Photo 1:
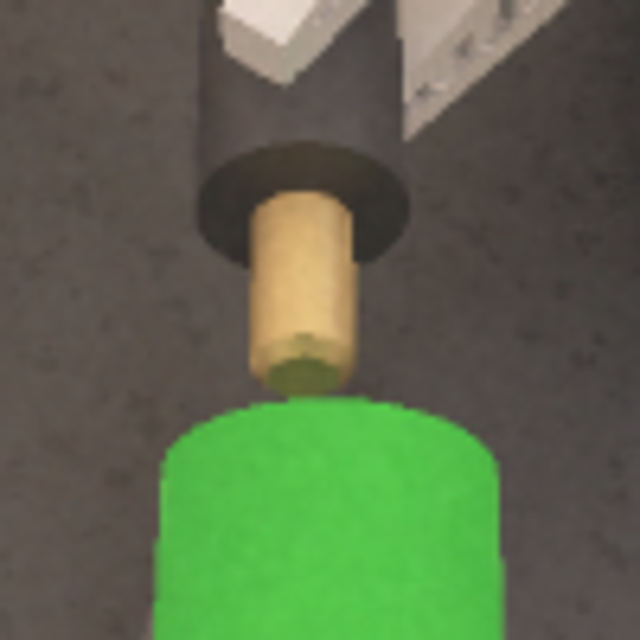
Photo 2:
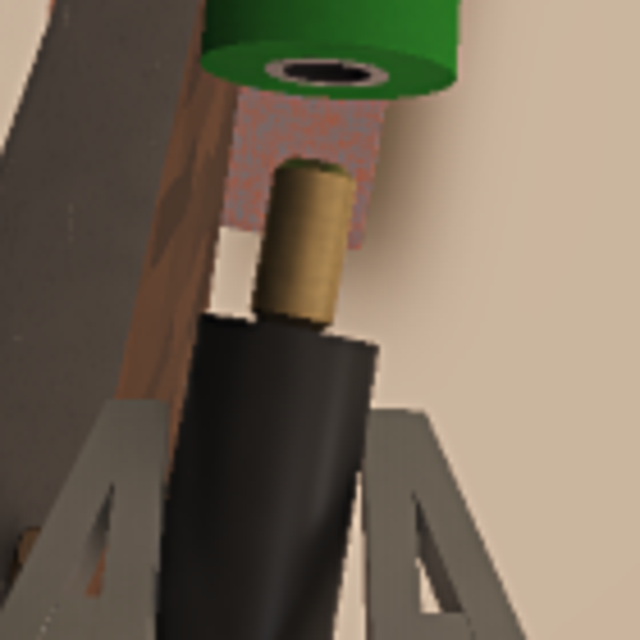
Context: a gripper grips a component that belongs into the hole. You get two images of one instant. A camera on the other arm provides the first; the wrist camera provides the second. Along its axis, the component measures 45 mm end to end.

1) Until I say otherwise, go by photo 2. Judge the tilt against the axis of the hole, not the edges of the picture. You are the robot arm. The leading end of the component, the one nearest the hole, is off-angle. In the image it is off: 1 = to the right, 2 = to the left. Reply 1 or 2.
1
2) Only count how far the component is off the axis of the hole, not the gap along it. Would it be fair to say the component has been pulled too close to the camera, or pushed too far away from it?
pushed
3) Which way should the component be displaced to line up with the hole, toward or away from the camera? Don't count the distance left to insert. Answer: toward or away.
toward
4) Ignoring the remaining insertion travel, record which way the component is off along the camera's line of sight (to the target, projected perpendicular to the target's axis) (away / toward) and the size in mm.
Away, 1.3 mm
